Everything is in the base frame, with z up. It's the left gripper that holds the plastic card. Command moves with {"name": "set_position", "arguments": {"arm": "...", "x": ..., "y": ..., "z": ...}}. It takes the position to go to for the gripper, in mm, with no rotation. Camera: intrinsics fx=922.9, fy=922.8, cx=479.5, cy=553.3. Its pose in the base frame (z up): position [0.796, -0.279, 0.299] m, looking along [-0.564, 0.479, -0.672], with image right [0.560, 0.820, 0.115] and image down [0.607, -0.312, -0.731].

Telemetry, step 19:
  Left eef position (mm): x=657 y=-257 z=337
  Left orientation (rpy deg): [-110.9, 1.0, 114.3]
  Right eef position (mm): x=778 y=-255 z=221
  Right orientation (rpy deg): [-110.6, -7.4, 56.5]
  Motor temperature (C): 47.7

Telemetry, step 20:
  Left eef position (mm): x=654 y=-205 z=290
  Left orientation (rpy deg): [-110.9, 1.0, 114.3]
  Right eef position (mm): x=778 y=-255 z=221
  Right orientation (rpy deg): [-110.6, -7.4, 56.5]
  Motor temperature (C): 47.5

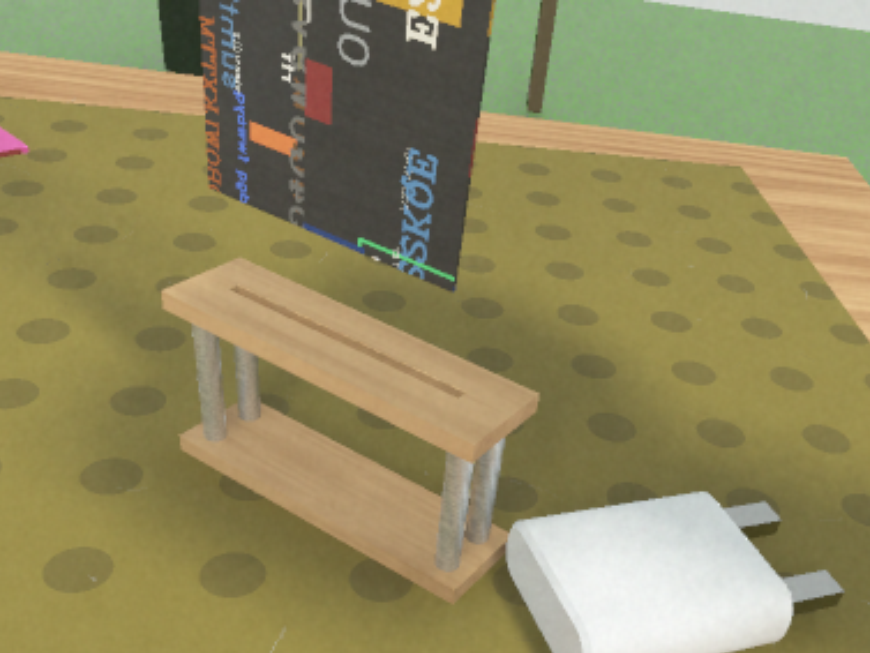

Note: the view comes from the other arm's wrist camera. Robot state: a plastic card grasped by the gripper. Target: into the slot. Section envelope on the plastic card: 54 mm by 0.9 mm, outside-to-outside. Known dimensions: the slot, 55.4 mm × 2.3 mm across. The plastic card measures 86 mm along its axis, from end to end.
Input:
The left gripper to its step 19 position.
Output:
{"name": "set_position", "arguments": {"arm": "left", "x": 657, "y": -257, "z": 337}}
